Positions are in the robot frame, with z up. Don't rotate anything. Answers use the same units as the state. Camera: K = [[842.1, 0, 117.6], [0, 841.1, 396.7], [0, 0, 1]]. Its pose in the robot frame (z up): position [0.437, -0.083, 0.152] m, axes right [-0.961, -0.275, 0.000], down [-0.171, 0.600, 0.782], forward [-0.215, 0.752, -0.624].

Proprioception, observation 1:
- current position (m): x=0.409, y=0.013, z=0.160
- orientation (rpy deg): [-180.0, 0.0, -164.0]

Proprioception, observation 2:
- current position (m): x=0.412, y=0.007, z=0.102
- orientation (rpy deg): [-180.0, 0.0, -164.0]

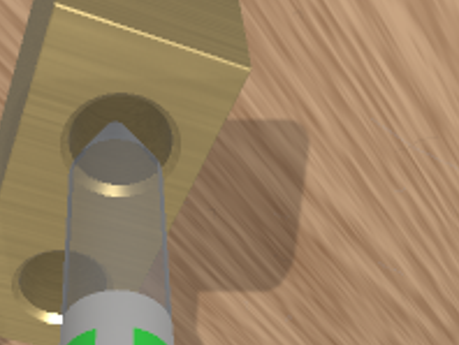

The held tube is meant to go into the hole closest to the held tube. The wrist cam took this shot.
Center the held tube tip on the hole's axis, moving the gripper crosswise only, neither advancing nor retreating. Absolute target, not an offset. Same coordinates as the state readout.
x=0.410, y=0.012, z=0.102
